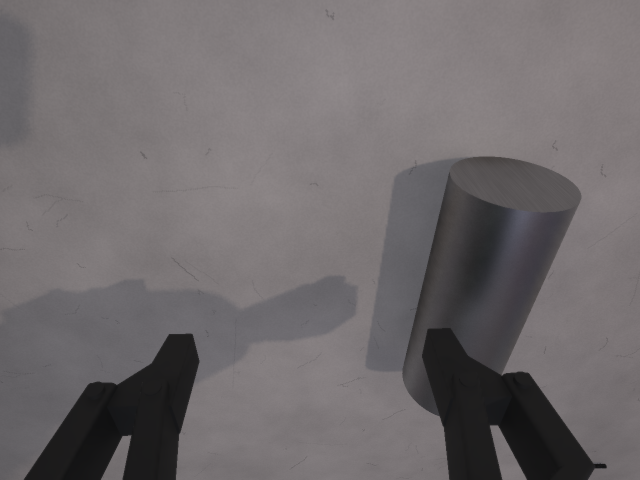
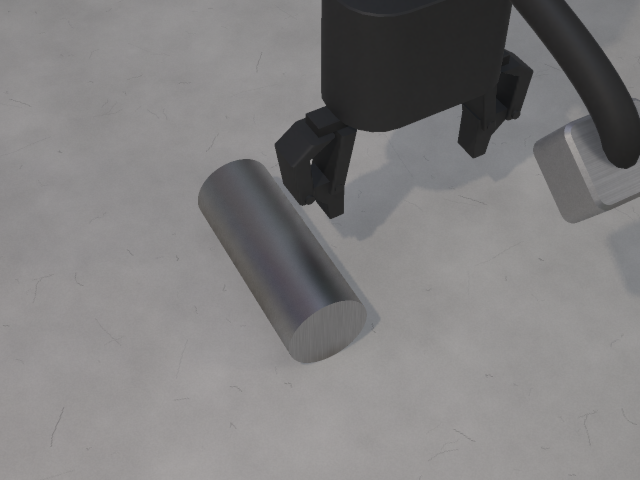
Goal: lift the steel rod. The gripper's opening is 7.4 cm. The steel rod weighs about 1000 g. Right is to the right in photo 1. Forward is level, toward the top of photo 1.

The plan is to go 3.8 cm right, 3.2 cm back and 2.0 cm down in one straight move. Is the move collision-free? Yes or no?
No
